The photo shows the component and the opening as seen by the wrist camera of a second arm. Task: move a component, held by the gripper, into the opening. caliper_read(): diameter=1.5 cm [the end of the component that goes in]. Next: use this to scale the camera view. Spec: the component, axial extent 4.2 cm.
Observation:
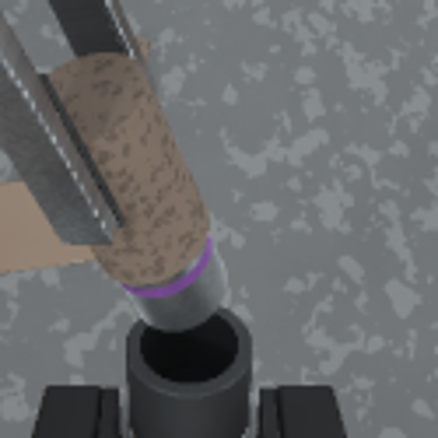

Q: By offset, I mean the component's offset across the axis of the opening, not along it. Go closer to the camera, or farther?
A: Closer.
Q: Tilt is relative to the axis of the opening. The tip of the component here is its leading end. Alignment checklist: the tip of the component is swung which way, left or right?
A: right
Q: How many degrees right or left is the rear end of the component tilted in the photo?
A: 18° left.
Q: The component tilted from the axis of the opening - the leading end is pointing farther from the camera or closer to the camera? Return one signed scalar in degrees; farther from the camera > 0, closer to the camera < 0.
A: 9
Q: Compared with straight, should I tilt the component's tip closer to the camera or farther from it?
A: Closer to the camera.
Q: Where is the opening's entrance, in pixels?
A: x=189, y=343
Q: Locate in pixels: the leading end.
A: x=182, y=290
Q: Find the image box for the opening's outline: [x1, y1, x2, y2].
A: [139, 307, 238, 383]
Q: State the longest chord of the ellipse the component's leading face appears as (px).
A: 93 px
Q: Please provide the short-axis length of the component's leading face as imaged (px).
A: 72 px
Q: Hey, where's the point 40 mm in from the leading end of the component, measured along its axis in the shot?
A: x=87, y=109
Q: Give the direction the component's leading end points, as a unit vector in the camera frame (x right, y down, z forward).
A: [0.31, 0.75, 0.59]
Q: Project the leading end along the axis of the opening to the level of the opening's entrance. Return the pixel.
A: x=182, y=329
